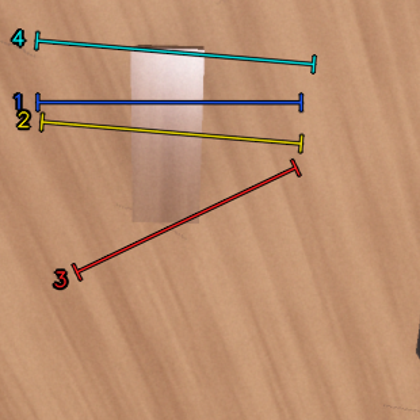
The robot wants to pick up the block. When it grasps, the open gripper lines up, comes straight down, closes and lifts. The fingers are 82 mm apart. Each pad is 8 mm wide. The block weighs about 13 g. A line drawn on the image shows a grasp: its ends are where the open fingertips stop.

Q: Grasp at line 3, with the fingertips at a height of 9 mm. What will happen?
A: It slips out as the fingers close.
